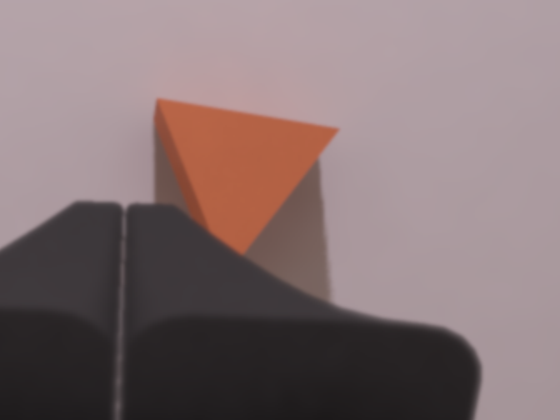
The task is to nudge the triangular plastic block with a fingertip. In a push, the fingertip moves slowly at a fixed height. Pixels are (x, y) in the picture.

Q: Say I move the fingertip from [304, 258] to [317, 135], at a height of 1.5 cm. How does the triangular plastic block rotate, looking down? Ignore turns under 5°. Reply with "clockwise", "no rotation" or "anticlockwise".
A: anticlockwise
